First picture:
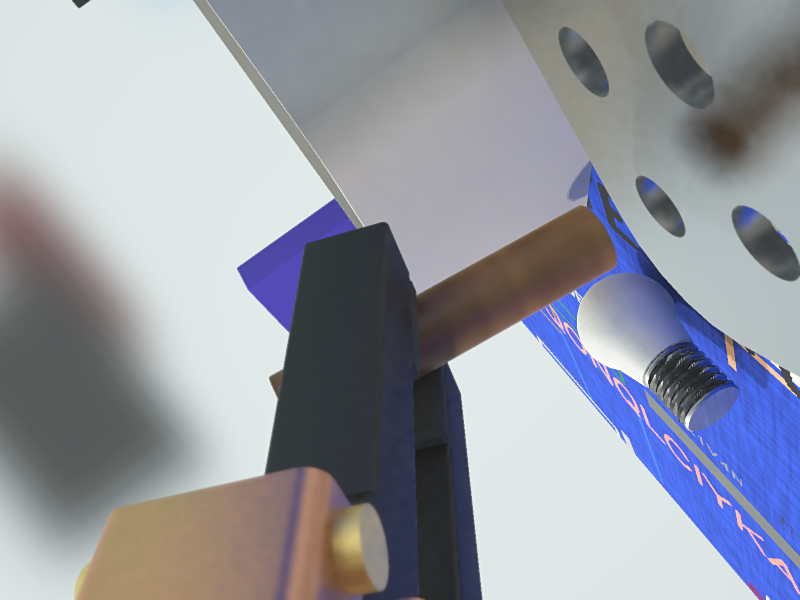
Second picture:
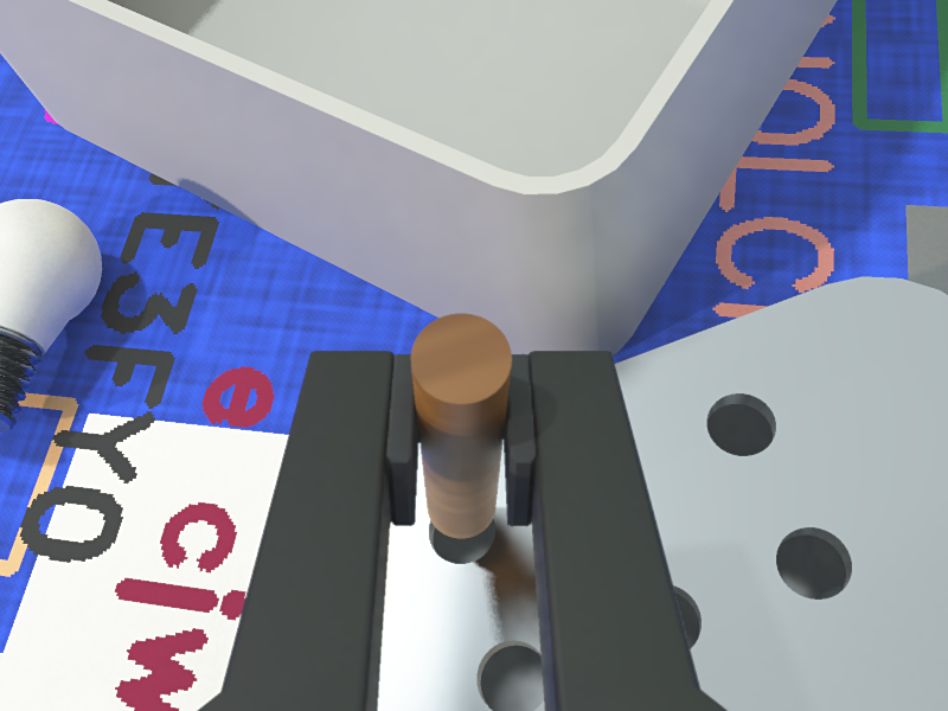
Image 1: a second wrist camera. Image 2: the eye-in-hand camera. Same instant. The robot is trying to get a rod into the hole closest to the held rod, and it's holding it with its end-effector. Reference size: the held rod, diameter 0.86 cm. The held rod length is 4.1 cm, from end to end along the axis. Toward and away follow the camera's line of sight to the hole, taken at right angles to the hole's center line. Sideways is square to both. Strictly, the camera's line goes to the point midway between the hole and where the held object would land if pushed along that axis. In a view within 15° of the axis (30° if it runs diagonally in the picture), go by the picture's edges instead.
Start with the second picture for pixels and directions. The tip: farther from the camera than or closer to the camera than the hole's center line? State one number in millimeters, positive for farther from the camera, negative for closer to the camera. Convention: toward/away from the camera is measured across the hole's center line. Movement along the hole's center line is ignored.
0.2
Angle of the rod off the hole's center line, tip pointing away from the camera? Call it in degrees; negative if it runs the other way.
4
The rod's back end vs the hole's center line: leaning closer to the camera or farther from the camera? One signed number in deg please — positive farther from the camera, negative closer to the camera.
-4
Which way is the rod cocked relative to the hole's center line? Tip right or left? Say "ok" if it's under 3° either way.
Left
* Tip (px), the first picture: [595, 237]
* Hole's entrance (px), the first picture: [659, 206]
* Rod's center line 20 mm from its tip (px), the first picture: [449, 318]
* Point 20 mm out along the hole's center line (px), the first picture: [522, 304]
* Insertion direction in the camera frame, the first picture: [0.81, -0.58, 0.00]
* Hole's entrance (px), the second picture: [461, 530]
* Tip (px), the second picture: [461, 504]
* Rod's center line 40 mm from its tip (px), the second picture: [461, 364]
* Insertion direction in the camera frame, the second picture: [0.14, 0.44, 0.89]
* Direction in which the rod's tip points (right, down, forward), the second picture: [-0.01, 0.44, 0.90]
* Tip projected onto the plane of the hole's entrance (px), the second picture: [470, 523]
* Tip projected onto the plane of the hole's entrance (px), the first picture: [652, 196]
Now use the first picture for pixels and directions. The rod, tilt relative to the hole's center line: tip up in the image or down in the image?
Down
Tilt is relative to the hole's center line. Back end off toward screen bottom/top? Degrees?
Toward screen top, 6°
